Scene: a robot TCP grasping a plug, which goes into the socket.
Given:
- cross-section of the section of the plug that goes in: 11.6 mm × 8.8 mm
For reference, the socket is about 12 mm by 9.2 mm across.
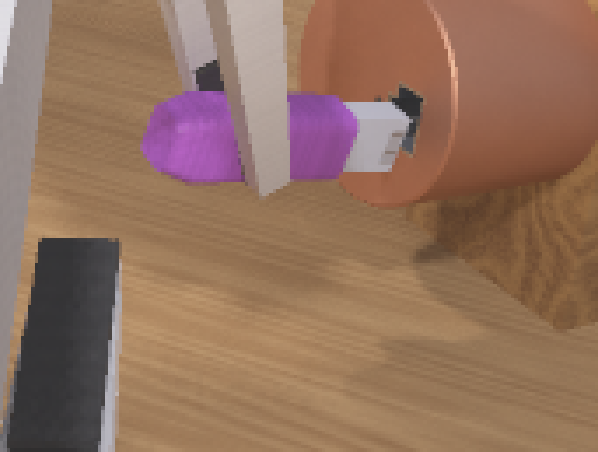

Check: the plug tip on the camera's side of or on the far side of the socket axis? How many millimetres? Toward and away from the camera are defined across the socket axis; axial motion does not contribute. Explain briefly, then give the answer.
Tip at (391, 136), socket at (405, 119)
Gap along the axis ≈ 6.0 mm
Pushed straight in, it lands at (414, 133)
Its miss has a component of 5.9 px towards the camera
Scale that way ≈ 3.31 px/mm
Offset = 5.9 / 3.31 = 1.8 mm
Answer: Camera's side, 1.8 mm
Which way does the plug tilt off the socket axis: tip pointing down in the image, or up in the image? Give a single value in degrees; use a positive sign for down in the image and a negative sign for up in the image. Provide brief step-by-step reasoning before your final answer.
Tip at (391, 136)
50 mm back along its center line: (182, 137)
If it were straight, that would be at (176, 164)
The difference has a component of 26.6 px up in the image
At about 5.85 px/mm, that's 26.6 / 5.85 = 4.5 mm
Its back end leans asin(4.5 / 50) = 5° that way, so its tip points down in the image
Answer: +5
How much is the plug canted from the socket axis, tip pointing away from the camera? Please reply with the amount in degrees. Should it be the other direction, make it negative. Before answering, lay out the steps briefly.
Tip at (391, 136)
50 mm back along its center line: (182, 137)
If it were straight, that would be at (176, 164)
The difference has a component of 8.0 px towards the camera
At about 3.02 px/mm, that's 8.0 / 3.02 = 2.6 mm
Its back end leans asin(2.6 / 50) = 3° that way, so its tip points away from the camera
Answer: +3
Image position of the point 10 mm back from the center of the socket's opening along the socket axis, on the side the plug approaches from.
(367, 123)
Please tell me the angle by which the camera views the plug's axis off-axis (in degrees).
47°
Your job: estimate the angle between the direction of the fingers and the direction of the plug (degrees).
59°
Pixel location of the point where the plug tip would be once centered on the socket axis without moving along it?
(383, 121)
